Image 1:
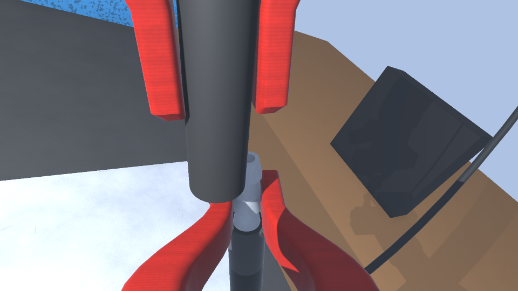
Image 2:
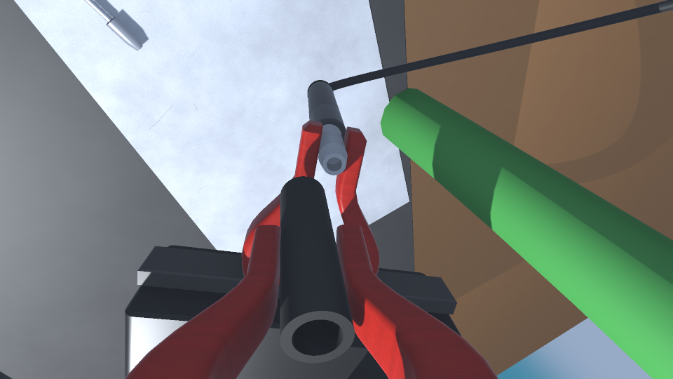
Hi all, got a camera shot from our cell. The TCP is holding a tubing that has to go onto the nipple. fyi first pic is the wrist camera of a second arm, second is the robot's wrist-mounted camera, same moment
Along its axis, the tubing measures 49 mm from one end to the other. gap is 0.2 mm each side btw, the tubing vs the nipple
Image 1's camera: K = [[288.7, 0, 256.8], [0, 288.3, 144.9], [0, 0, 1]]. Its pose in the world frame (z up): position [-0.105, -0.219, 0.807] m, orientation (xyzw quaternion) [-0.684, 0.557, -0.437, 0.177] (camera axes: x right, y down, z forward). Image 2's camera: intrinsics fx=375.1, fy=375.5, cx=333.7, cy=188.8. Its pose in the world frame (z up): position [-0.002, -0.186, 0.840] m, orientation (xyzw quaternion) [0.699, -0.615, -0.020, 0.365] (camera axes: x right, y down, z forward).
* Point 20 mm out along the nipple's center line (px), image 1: (247, 87)
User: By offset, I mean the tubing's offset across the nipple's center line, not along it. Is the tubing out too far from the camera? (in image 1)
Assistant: No
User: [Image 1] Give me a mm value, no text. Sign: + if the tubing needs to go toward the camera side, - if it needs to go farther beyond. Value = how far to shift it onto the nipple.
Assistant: -10.5
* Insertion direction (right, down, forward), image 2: [-0.08, -0.45, 0.89]
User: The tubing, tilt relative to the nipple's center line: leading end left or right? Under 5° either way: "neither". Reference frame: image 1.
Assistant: neither
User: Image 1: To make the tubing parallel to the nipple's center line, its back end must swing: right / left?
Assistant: Left
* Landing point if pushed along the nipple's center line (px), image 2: (302, 195)
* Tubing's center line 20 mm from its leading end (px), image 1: (217, 107)
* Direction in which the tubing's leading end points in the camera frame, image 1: [-0.08, 0.82, 0.57]
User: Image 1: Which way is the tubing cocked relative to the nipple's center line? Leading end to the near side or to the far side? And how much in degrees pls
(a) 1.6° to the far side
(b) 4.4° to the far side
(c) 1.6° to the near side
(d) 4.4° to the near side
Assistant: a
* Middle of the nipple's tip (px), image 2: (334, 164)
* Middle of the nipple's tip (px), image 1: (247, 158)
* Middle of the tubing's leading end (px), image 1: (217, 184)
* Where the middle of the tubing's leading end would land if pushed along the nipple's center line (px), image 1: (217, 185)
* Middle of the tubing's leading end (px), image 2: (302, 195)
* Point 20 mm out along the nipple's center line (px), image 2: (341, 198)
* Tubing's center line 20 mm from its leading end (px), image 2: (307, 237)
